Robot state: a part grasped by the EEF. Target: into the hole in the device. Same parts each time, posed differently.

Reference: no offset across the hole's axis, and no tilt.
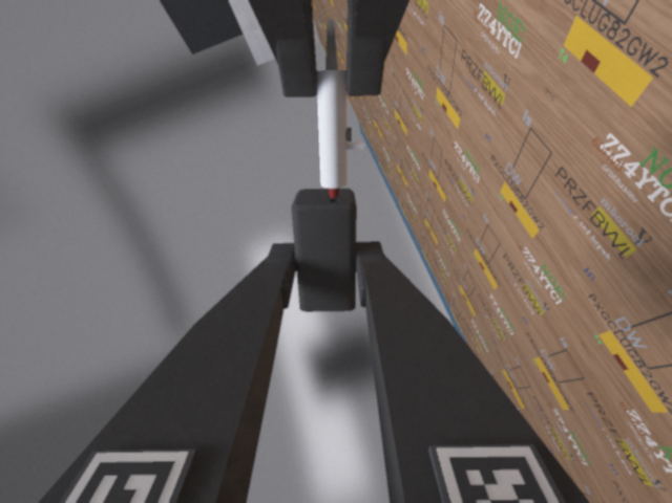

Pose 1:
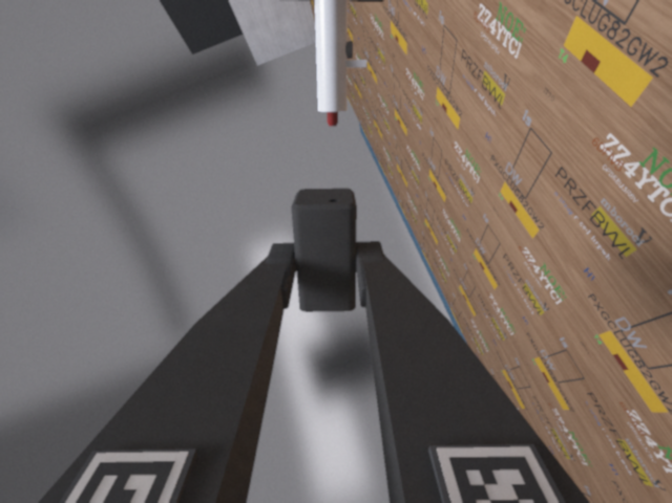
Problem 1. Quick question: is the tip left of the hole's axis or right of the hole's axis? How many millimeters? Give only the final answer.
0.0 mm
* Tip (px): [332, 126]
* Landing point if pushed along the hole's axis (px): [334, 200]
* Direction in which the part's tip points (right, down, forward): [0.01, 0.90, 0.44]
